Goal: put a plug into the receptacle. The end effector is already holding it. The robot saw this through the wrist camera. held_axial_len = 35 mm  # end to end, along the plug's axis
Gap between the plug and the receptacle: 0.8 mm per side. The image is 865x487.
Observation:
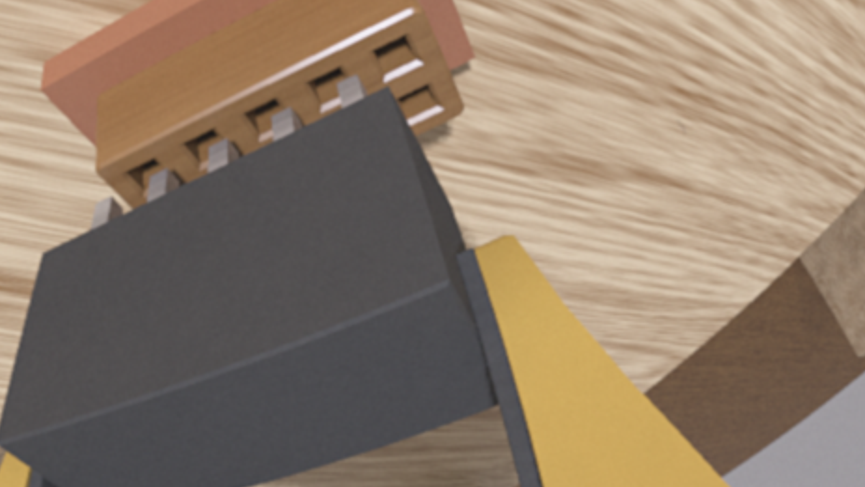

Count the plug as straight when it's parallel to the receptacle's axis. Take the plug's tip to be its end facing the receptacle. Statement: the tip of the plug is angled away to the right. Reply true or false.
true

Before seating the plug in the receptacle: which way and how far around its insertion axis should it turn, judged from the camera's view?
clockwise 2°

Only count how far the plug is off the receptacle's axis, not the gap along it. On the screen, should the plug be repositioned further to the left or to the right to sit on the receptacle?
It should be repositioned further to the right.

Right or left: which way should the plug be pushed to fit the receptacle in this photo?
It should be pushed to the right.

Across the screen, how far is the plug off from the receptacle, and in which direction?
5.5 mm to the left

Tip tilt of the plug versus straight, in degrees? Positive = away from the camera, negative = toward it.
+8°

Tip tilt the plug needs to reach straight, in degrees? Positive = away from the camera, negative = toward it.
-8°

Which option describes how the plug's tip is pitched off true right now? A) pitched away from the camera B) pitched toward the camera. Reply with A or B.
A

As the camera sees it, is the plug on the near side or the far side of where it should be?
the far side

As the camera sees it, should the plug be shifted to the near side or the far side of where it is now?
the near side

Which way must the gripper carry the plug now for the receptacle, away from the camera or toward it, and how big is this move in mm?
Toward the camera, 1.0 mm.
